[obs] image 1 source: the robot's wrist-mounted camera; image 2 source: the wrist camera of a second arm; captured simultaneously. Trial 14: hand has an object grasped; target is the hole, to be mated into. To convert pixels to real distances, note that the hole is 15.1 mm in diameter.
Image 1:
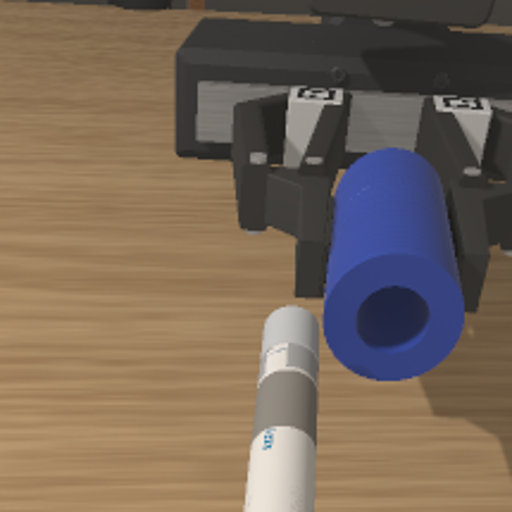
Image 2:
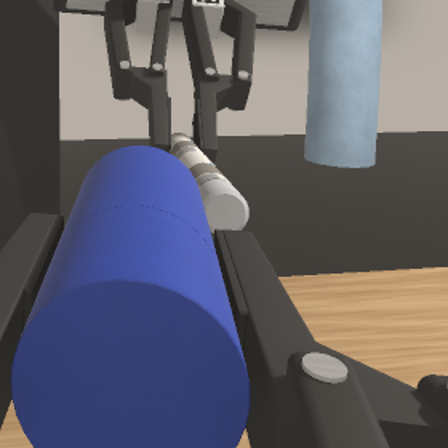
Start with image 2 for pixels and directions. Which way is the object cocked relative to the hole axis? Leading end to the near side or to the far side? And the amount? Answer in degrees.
near side, 5.0°

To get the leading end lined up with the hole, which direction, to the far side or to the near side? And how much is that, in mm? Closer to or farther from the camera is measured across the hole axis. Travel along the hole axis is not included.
near side, 6.1 mm

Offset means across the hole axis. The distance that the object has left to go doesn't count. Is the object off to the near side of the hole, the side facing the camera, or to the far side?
far

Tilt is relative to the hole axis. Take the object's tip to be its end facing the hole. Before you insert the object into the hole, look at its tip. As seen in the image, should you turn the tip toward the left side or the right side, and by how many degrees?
The left side, 3.4 degrees

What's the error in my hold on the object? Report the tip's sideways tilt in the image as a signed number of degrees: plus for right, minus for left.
3.4°
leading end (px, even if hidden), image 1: (291, 327)
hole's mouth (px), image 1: (392, 320)
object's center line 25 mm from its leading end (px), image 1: (286, 401)
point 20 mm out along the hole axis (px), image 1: (394, 368)
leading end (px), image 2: (225, 213)
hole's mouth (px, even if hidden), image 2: (139, 205)
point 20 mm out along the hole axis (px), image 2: (141, 180)
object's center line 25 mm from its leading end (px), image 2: (210, 191)
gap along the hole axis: 4.0 mm
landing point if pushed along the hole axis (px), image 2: (227, 219)
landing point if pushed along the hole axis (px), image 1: (293, 319)

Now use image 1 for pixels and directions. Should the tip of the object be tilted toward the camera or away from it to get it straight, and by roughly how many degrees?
Away from the camera, 5.8°

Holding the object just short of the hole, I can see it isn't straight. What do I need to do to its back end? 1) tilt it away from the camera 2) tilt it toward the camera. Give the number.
2

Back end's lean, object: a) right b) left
a

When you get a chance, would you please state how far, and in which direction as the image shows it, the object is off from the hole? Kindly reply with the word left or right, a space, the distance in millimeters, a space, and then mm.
left 20.5 mm

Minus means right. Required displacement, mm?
-20.5 mm
